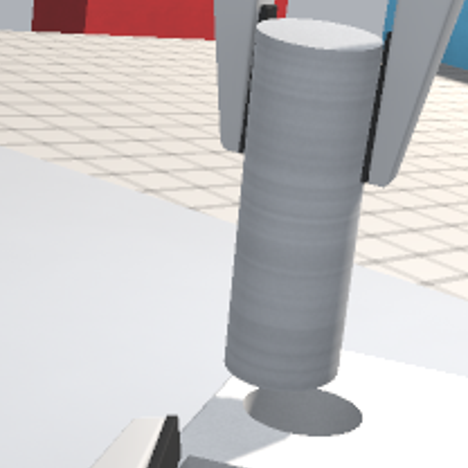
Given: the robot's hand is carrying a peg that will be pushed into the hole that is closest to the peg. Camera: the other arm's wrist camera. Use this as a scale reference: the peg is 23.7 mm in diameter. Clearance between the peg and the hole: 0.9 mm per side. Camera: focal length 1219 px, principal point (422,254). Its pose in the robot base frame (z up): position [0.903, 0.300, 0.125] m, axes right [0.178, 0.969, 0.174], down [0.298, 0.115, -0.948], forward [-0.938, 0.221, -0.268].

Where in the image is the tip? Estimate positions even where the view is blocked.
(281,363)
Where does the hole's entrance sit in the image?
(303,409)
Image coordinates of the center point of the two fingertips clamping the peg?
(306,166)
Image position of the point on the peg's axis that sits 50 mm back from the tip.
(308,133)
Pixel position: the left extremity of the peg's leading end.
(224,356)
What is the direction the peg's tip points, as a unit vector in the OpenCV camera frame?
[-0.15, 0.92, 0.37]
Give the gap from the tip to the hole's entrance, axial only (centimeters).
0.99 cm
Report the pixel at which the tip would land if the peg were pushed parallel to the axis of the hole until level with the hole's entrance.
(275,407)
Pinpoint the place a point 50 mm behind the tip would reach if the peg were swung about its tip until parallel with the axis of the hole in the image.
(318,127)
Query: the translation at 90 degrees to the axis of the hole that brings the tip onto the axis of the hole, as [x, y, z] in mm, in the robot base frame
[-0.1, 6.0, 0.0]
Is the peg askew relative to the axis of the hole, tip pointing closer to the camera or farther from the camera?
farther
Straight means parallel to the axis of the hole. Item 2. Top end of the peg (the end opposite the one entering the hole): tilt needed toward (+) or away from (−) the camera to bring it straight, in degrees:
-6.1°
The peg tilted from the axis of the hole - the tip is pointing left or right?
right
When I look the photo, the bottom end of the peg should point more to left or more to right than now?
left
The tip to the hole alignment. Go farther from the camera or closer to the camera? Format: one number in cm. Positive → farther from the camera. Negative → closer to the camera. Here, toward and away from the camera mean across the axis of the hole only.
0.09
